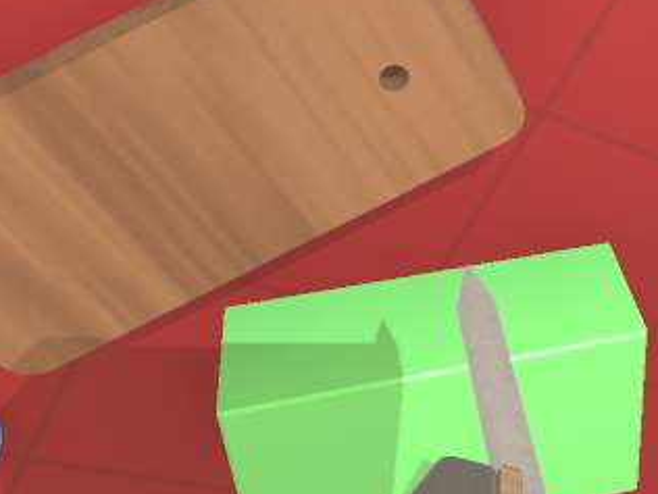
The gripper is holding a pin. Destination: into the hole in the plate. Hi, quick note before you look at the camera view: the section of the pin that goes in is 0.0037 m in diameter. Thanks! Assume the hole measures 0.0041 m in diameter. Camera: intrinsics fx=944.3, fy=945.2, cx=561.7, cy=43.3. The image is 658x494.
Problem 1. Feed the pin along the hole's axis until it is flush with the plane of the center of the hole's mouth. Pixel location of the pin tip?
[418, 60]

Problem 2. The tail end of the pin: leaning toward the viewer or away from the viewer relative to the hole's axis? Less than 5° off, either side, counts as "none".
none

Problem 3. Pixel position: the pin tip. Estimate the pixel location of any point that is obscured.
[467, 267]

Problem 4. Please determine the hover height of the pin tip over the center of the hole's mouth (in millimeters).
41.4

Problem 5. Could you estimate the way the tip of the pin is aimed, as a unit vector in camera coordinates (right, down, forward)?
[-0.24, -0.46, 0.85]

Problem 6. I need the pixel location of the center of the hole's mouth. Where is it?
[394, 78]

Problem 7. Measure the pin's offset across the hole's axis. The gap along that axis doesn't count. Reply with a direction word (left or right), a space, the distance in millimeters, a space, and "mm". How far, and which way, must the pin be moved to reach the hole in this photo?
left 3.7 mm

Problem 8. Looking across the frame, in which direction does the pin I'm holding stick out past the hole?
To the right.

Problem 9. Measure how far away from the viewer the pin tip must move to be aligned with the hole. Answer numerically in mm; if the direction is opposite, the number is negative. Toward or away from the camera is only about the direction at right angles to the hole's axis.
+1.9

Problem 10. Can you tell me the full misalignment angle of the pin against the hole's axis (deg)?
1
